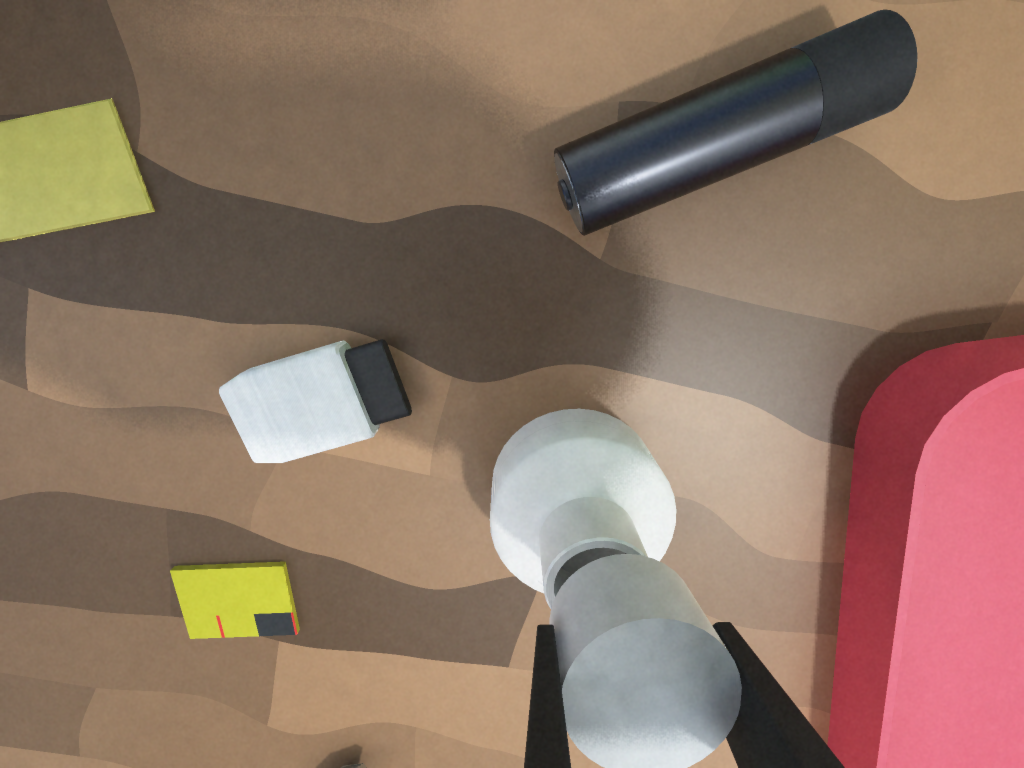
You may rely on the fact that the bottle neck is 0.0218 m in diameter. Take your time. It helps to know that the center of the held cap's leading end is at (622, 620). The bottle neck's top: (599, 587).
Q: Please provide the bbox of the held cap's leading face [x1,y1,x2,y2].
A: [549, 553, 694, 684]

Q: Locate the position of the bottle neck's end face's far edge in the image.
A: (611, 628)

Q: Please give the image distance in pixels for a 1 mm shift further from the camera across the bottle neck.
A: 4.3

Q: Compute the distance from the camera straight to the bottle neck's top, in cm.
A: 10.4 cm

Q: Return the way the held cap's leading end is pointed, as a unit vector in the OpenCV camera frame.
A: [-0.02, -0.18, 0.98]

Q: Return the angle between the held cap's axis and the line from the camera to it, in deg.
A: 38 deg

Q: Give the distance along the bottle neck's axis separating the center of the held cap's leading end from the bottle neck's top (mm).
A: 8.3 mm

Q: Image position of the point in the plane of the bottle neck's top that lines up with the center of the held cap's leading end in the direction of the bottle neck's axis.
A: (612, 587)

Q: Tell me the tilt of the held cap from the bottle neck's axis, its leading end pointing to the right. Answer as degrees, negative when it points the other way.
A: -2

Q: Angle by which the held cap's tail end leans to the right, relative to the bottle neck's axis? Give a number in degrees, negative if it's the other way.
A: +2

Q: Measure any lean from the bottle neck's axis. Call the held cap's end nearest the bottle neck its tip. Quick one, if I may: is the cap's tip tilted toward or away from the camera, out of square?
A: Away

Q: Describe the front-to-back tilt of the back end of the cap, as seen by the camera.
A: Leaning toward the camera

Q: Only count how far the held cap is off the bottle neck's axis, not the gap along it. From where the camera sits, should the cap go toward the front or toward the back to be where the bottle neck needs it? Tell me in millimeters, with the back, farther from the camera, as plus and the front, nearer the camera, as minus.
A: -0.9 mm

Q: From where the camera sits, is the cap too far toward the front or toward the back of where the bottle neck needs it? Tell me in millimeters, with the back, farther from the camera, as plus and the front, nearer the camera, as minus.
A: +0.9 mm
